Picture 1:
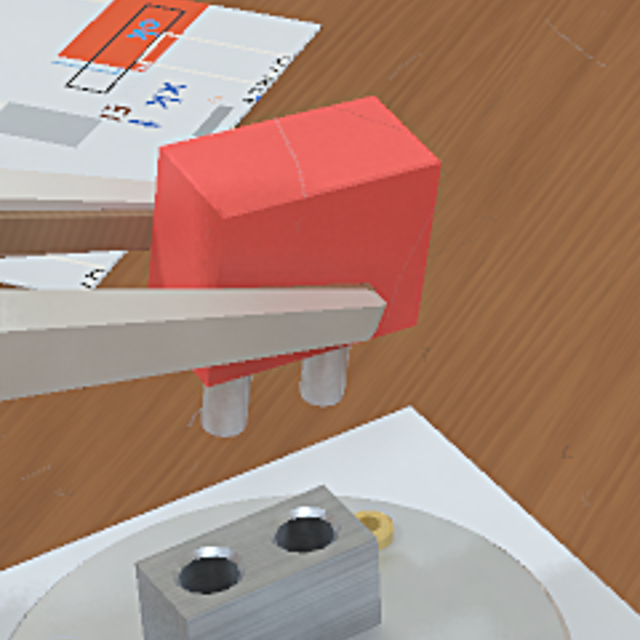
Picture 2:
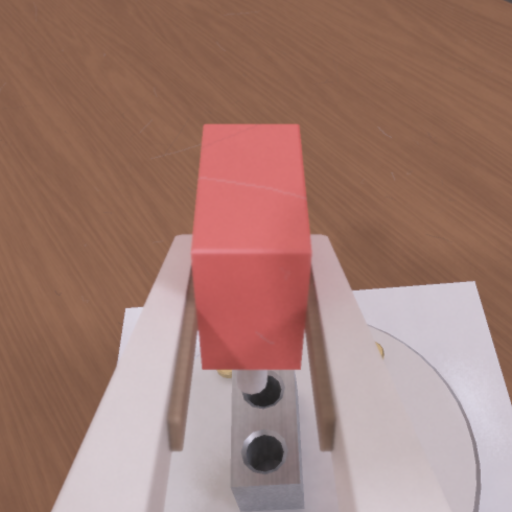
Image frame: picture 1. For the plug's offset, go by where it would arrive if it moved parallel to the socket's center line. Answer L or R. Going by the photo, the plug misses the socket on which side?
R

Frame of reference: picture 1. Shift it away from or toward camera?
Toward

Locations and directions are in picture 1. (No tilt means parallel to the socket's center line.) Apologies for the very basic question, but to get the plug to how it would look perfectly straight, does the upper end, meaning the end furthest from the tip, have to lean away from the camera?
Yes

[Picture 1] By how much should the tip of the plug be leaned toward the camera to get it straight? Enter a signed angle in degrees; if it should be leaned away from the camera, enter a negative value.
4°

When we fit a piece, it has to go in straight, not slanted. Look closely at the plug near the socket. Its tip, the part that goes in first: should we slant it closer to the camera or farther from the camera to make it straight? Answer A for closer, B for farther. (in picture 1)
A

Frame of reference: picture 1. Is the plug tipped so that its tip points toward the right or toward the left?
Its tip points toward the left.

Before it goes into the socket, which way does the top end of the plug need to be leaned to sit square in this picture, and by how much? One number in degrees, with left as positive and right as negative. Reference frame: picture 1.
8°
